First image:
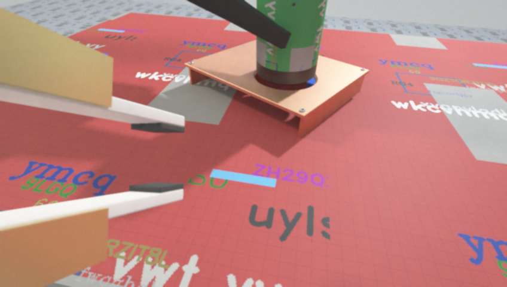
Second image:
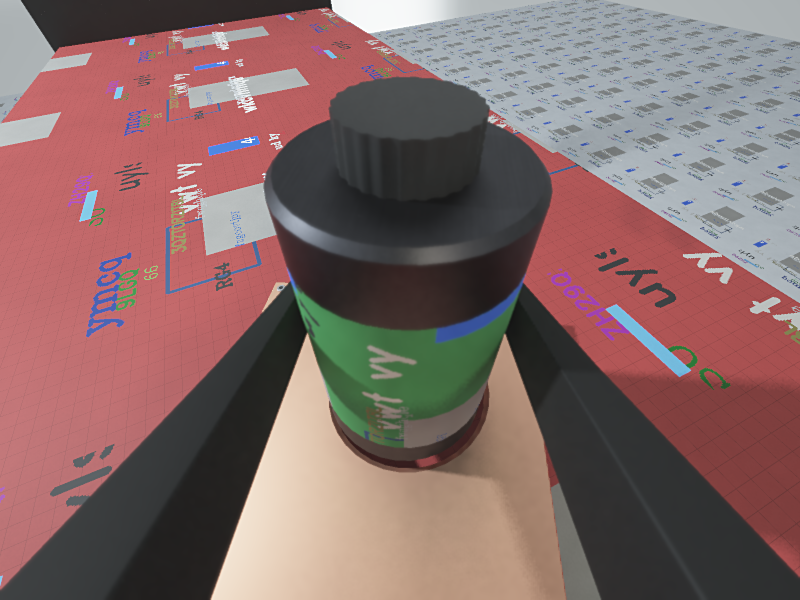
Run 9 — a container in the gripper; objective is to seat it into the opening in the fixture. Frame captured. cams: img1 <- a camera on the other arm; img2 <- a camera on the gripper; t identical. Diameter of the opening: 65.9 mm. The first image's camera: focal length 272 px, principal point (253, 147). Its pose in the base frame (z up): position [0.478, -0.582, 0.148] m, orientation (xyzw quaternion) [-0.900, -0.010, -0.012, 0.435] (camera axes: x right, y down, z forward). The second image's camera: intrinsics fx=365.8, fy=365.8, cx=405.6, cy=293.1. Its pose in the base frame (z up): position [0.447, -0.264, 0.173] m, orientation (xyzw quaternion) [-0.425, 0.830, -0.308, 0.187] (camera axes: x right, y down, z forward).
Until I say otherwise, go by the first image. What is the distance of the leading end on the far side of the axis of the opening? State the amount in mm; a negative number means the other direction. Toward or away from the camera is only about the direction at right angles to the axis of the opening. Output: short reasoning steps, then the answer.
The first image: leading end at (285, 71), opening at (285, 75)
The second image: leading end at (404, 385), opening at (408, 387)
Let g be the gap along the axis, d the offset away from the first image's camera, and s the offset to the right in the first image
s ≈ -0.1 mm
In the first image it looks 4.0 mm out along the axis: 0.92 g + 0.4 d = 4.0
In the second image it looks -1.4 mm across the axis (right is positive): -0.92 d - 0.39 s = -1.4
Solving: g = 3.7 mm, d = 1.6 mm
So: 1.6

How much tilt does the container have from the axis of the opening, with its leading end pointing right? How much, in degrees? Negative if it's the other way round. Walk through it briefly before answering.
Leading end at (285, 71)
50 mm back along its center line: (289, 22)
If it were straight, that would be at (291, 22)
The difference has a component of 1.3 px left
At about 1.05 px/mm, that's 1.3 / 1.05 = 1.2 mm
Its upper end leans asin(1.2 / 50) = 1° that way, so its leading end points right
So: 1

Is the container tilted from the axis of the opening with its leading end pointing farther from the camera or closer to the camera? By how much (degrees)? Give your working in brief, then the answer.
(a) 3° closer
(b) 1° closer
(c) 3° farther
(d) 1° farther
If it were straight, the container would be seen about 67° from end-on
It's seen about 64° from end-on
Its upper end leans 67 - 64 = 3° closer to the camera, so its leading end points farther from the camera
So: c
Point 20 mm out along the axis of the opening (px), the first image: (287, 57)
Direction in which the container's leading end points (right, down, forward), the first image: [0.00, 0.75, 0.66]
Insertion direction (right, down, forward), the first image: [-0.03, 0.78, 0.62]
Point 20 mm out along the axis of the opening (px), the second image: (406, 363)
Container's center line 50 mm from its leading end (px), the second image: (406, 311)
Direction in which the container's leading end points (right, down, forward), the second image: [-0.01, 0.67, 0.74]
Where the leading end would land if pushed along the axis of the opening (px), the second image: (405, 389)
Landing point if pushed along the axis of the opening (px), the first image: (285, 75)
